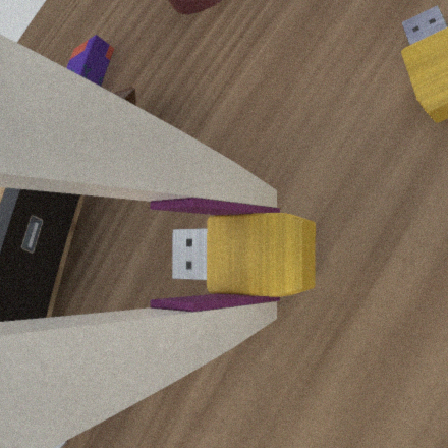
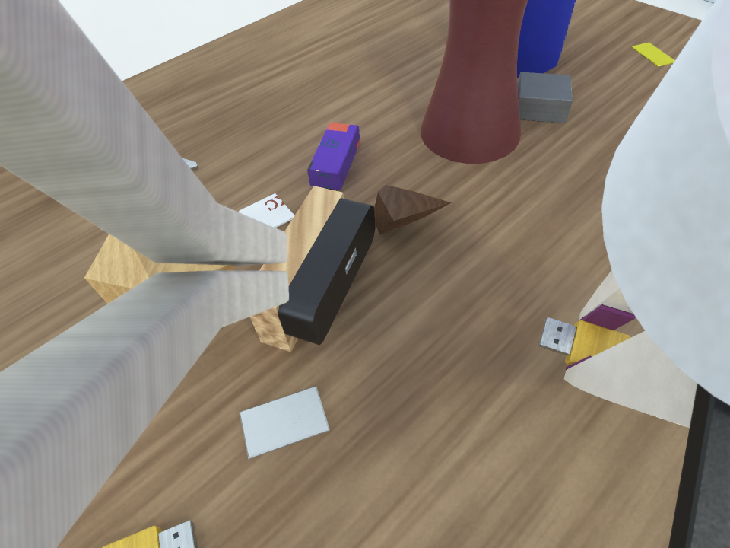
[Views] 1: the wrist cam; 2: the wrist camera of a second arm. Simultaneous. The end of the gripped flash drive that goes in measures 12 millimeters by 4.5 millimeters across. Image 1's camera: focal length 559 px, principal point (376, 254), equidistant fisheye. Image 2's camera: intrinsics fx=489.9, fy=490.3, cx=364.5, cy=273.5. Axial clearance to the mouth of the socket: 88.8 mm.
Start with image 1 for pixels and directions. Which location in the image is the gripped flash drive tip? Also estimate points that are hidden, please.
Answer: (178, 254)
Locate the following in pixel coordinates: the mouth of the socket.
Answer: (32, 234)
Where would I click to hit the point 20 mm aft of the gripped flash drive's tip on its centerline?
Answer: (243, 254)
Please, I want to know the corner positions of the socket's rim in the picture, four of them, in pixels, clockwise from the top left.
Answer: (31, 215), (42, 220), (32, 252), (21, 247)
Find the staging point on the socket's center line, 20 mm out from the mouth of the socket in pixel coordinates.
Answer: (57, 231)
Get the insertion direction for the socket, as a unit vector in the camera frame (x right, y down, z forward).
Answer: [-0.89, 0.02, 0.46]
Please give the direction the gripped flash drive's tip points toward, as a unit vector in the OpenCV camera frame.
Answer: [-0.93, -0.01, 0.37]
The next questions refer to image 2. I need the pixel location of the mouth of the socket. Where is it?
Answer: (350, 261)
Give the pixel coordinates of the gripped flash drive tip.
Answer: (542, 331)
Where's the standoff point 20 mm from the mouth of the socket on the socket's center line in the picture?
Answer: (391, 271)
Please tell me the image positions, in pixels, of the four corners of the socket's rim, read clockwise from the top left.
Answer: (355, 248), (356, 254), (346, 274), (345, 267)
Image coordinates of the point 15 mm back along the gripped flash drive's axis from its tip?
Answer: (579, 343)
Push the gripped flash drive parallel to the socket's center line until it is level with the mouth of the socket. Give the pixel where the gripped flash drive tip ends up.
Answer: (342, 276)
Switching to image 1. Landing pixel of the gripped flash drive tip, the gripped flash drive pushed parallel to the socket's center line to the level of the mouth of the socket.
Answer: (21, 260)
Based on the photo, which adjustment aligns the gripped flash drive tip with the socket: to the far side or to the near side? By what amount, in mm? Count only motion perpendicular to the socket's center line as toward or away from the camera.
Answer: 5.6 mm to the far side
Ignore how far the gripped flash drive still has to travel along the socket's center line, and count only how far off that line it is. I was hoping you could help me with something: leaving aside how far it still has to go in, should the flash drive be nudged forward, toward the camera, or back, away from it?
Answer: back
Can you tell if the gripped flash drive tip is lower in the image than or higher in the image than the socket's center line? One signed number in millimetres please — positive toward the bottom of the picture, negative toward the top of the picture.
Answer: 9.1
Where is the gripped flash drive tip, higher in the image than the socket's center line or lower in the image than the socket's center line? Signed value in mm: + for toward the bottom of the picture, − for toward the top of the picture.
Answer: 9.1
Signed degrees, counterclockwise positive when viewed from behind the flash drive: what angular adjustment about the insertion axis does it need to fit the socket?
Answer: -20
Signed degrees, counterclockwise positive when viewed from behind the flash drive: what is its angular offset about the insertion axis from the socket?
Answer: +20
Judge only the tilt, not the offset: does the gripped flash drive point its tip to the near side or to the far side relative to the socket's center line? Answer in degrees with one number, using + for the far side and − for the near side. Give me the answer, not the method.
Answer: -6
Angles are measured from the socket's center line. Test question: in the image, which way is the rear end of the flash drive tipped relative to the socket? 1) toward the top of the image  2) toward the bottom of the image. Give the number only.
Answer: 2
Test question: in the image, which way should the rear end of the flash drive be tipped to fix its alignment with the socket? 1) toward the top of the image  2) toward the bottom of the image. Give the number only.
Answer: 1
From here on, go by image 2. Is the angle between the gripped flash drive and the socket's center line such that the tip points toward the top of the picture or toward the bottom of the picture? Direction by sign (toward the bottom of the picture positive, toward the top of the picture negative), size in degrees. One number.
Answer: -3
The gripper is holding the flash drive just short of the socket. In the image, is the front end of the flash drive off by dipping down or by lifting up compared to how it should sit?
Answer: up
